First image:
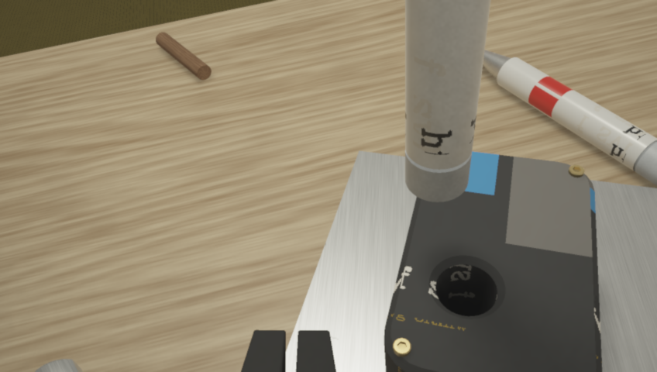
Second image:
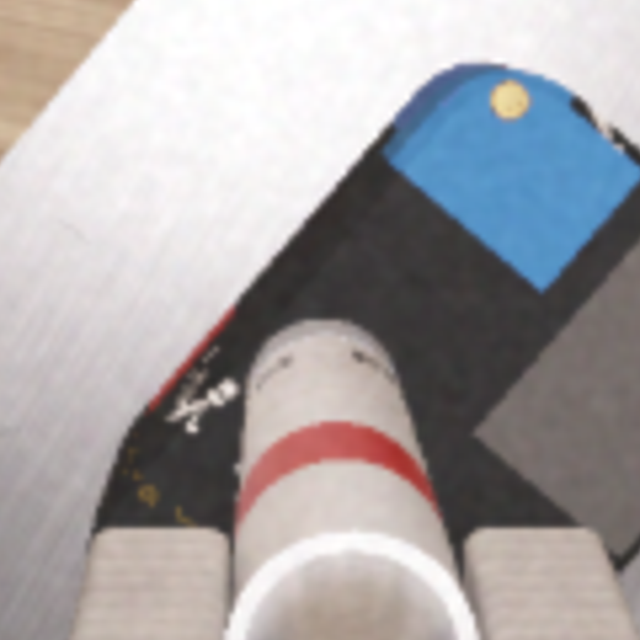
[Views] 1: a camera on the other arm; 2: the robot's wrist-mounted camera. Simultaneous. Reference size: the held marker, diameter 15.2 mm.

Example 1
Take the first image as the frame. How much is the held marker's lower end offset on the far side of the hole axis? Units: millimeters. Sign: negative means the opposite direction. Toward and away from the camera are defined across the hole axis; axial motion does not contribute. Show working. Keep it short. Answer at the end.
The first image: leading end at (436, 181), hole at (466, 285)
The second image: leading end at (322, 392), hole at (323, 491)
Let g be the gap along the axis, d the offset away from the first image's camera, and s the offset to the right in the first image
s ≈ -10.1 mm
In the first image it looks 23.5 mm out along the axis: 0.55 g + 0.83 d + 0.05 s = 23.5
In the second image it looks -9.8 mm out along the axis: 0.23 g - 0.72 d + 0.66 s = -9.8
Solving: g = 25.0 mm, d = 12.3 mm
So: 12.3
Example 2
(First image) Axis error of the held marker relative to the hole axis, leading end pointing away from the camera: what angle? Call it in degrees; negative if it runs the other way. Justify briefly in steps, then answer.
If it were straight, the held marker would be seen about 44° from end-on
It's seen about 44° from end-on
Its tail end leans 44 - 44 = 0°
So: 0
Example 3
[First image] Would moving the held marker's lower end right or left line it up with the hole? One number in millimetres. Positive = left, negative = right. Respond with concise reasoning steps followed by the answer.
Leading end at (436, 181), hole at (466, 285)
Gap along the axis ≈ 25.1 mm
Pushed straight in, it lands at (432, 243)
Its miss has a component of 38.4 px left
Scale that way ≈ 3.81 px/mm
Offset = 38.4 / 3.81 = 10.1 mm
So: -10.1
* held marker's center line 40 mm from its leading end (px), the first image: (445, 38)
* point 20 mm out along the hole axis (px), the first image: (473, 238)
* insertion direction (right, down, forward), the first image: [0.10, 0.68, 0.72]
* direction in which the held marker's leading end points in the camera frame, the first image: [0.10, 0.68, 0.72]
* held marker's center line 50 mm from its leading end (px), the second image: (335, 509)
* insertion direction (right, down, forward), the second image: [0.00, -0.06, 1.00]
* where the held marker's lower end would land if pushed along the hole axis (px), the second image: (318, 351)
